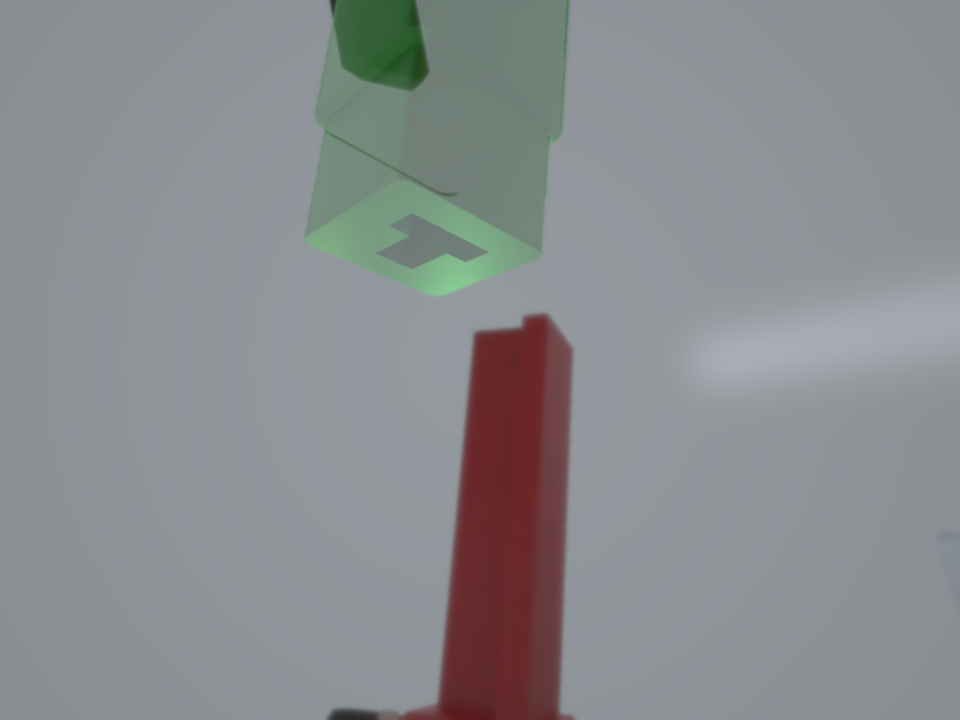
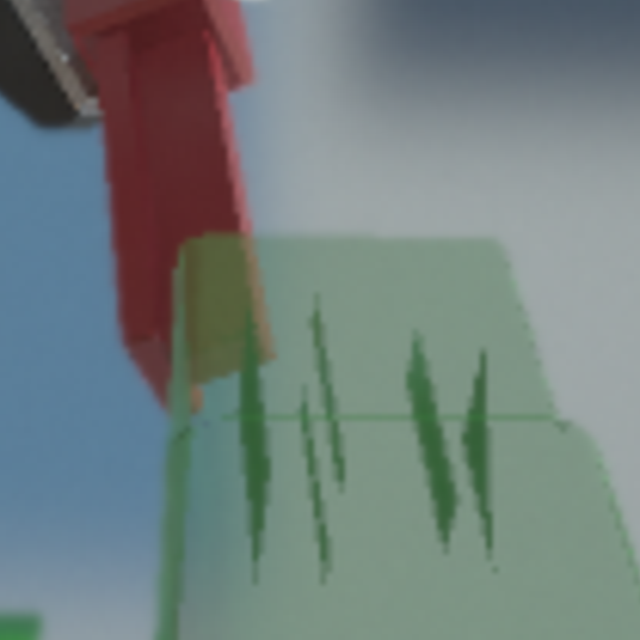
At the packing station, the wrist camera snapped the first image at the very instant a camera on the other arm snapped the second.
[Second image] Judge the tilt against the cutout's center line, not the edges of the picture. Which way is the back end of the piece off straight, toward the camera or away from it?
Toward the camera, by 3°.

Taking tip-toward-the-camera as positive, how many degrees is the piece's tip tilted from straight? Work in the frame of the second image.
-3 degrees

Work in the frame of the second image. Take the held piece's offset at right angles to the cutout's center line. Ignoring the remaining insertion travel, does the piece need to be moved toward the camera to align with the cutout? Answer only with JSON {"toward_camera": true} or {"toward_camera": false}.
{"toward_camera": true}

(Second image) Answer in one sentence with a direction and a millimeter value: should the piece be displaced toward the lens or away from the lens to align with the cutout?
It should be displaced 9 mm toward the lens.

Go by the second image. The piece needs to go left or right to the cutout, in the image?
Right

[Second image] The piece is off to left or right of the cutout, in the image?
Left

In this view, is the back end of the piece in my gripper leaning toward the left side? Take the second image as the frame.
Yes

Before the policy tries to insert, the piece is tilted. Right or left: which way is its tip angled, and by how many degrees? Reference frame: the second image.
Right, 2 degrees

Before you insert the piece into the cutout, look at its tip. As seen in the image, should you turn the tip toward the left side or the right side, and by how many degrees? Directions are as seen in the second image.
The left side, 2 degrees
